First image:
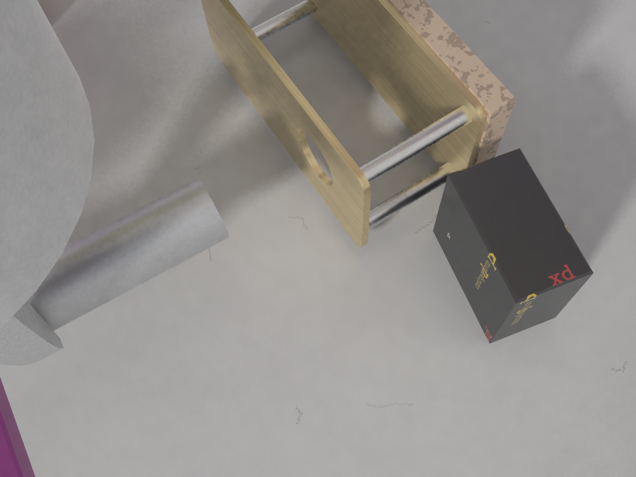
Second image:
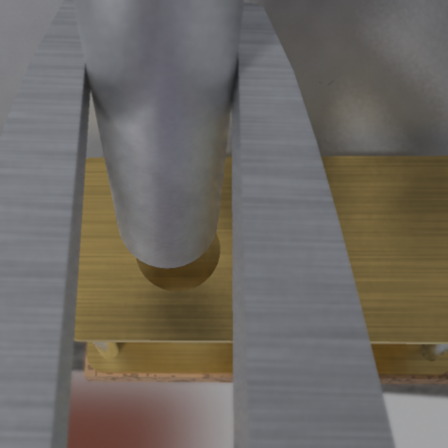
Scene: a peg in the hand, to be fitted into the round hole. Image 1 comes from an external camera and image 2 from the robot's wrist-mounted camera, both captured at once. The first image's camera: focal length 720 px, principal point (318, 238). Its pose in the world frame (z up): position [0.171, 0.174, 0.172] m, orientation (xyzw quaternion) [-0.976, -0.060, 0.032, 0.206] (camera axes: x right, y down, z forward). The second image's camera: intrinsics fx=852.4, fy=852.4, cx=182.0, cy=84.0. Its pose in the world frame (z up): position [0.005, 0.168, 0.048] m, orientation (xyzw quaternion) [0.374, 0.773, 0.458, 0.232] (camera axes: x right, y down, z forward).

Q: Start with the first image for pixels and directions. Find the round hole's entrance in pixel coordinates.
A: (314, 157)

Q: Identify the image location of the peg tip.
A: (213, 207)

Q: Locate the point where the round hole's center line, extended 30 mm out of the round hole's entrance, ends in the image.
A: (225, 209)

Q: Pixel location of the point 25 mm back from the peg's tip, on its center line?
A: (130, 251)

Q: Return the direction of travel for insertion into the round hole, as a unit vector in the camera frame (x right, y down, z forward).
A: [0.84, -0.51, 0.19]

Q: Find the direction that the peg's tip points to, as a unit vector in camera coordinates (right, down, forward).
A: [0.86, -0.47, 0.17]

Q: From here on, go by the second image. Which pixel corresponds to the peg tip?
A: (167, 218)

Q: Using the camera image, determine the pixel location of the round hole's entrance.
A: (177, 249)

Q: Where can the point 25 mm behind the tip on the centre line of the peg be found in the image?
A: (165, 165)

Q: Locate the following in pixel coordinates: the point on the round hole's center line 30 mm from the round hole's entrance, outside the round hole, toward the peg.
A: (169, 200)

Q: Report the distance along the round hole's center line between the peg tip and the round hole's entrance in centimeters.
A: 3.30 cm

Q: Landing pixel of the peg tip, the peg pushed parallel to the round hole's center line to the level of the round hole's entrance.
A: (177, 269)

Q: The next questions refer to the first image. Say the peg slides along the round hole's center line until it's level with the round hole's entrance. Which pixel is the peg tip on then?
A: (314, 149)

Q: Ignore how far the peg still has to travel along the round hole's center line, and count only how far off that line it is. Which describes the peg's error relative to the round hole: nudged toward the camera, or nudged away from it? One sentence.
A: It's nudged toward the camera.

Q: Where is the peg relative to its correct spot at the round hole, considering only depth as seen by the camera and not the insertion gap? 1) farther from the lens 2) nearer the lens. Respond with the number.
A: 2

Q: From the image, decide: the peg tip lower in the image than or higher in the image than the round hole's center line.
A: Higher

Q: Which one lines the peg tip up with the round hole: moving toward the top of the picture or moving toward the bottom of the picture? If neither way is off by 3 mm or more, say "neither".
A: neither

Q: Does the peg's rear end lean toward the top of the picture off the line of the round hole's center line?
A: Yes

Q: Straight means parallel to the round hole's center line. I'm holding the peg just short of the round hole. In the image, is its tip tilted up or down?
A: Down

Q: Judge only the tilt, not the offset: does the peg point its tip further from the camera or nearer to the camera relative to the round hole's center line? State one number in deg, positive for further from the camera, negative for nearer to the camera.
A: -1.3

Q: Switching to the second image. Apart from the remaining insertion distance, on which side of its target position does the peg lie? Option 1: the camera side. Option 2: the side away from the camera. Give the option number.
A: 1

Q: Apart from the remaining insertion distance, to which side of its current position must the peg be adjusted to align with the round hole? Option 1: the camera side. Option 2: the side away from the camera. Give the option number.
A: 2
